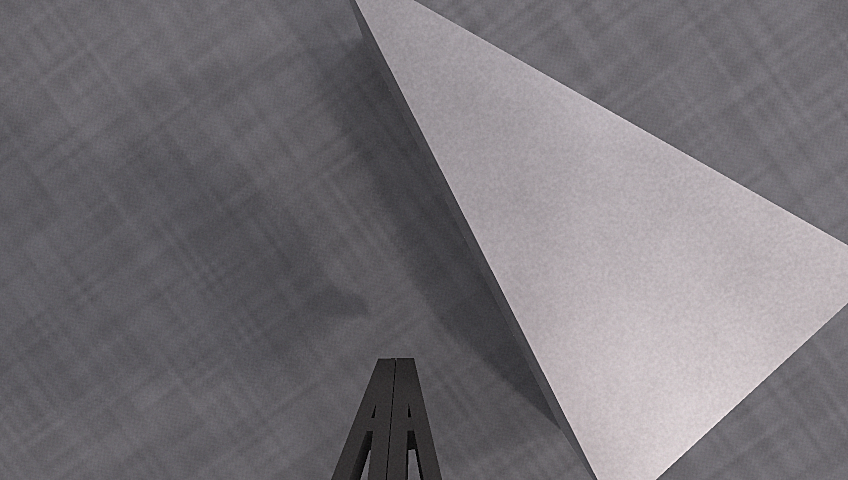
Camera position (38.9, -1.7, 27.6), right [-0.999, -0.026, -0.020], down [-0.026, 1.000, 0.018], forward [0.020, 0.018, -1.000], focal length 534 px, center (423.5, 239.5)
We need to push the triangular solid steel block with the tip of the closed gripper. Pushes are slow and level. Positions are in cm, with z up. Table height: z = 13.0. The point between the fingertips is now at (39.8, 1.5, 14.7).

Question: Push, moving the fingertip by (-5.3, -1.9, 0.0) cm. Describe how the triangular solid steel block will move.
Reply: It slides, and turns counterclockwise by about 30° (seen from above).

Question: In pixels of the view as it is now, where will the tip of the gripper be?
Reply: (618, 295)

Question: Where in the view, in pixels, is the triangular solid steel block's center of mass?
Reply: (579, 243)
